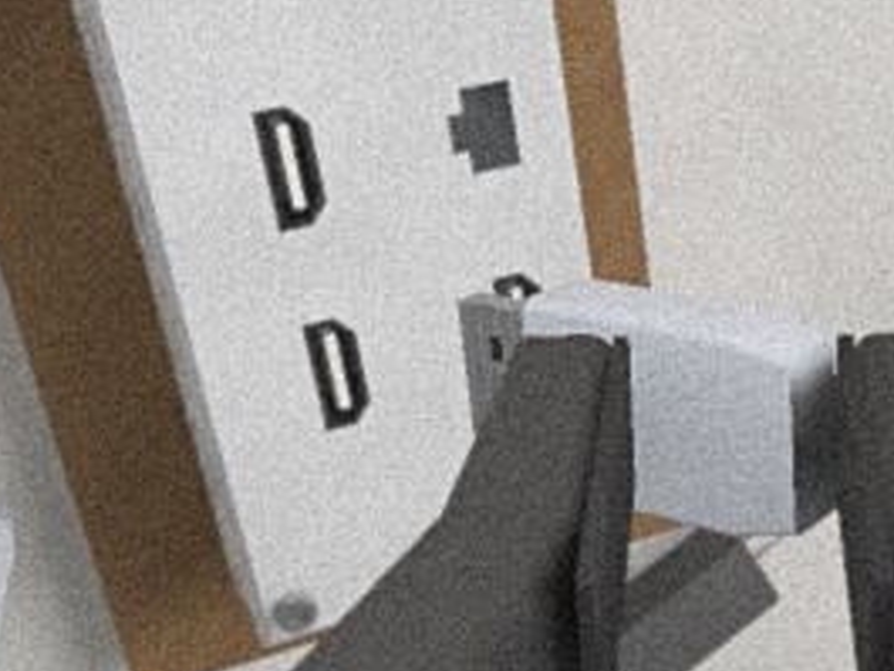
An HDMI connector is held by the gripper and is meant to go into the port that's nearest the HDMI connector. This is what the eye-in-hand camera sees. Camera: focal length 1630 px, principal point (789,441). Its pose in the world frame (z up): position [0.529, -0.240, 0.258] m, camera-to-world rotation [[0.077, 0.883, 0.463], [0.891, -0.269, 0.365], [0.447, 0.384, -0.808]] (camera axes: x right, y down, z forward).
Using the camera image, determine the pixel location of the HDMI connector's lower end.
(481,366)

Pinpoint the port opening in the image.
(292,168)

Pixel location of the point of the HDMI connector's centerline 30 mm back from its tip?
(758,425)

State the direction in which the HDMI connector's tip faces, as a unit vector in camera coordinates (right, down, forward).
[-0.85, -0.18, 0.50]

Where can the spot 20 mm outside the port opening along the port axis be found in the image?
(325,209)

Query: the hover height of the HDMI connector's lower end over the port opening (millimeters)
82.1 mm

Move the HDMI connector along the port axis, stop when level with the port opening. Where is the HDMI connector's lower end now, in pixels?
(296,149)

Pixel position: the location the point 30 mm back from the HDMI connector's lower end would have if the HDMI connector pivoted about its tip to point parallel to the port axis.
(598,504)

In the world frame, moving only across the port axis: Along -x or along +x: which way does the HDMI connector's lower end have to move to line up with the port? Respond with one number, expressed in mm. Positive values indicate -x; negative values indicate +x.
-2.4

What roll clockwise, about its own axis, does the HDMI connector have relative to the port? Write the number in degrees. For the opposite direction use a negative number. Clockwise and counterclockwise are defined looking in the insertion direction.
4.8

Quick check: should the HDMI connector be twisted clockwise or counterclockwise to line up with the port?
counterclockwise

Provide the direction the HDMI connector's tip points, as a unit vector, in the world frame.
[0.01, -0.52, -0.85]

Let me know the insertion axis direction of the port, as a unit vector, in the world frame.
[0.00, 0.00, -1.00]

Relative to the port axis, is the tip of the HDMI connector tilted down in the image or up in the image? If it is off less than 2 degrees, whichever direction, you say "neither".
Down

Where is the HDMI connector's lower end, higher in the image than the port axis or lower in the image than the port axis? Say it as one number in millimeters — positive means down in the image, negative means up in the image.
-2.5

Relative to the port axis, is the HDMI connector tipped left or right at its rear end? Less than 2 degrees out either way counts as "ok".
Right

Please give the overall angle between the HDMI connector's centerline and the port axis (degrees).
31.4 degrees
